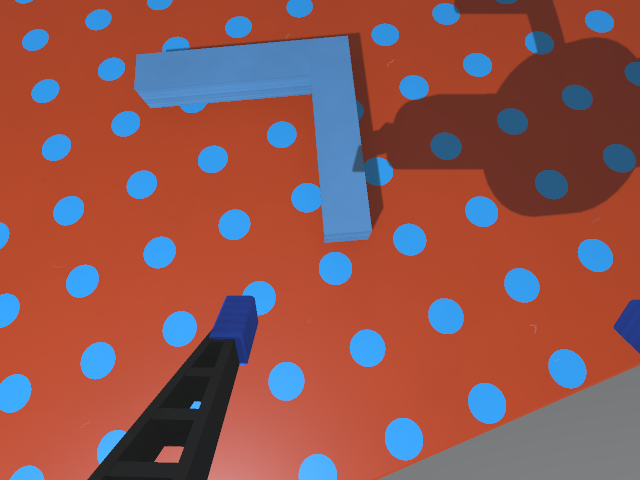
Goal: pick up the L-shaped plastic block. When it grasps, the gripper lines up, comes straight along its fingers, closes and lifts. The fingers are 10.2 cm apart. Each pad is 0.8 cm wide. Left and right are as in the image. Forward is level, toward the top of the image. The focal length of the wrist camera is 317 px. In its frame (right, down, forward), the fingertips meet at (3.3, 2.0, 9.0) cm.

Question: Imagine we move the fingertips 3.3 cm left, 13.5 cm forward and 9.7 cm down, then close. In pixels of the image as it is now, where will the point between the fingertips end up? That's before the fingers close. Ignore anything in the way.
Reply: (323, 114)

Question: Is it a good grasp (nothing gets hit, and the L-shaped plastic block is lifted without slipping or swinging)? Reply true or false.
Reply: true
